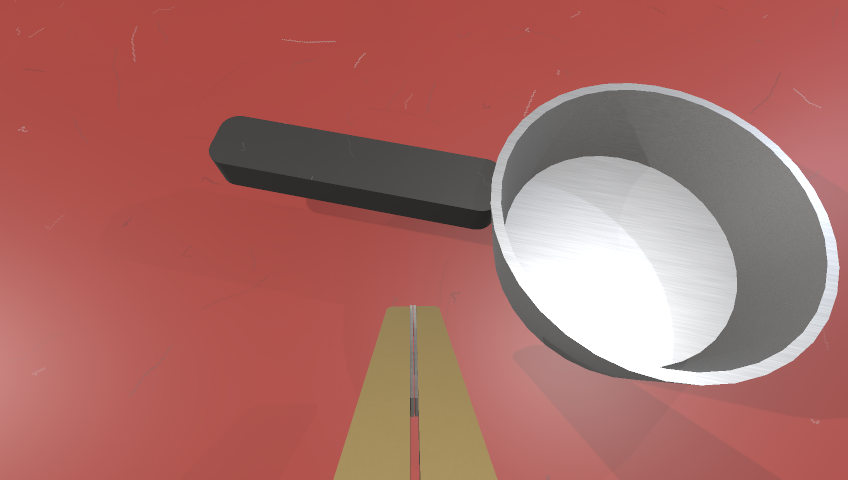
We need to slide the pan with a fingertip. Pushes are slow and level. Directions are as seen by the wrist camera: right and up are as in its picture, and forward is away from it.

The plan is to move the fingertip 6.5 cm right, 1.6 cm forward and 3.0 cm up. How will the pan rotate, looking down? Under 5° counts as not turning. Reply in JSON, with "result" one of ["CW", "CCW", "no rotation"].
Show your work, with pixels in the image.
The push goes from [413, 313] to [601, 220].
In the image, it goes mostly right.
The center of mass is at [603, 234]. Projected to the push's height, it's at [621, 213].
The push's line passes through the center of mass.
Pushing right, through the center of mass, slides it with almost no turn.
Answer: {"result": "no rotation"}
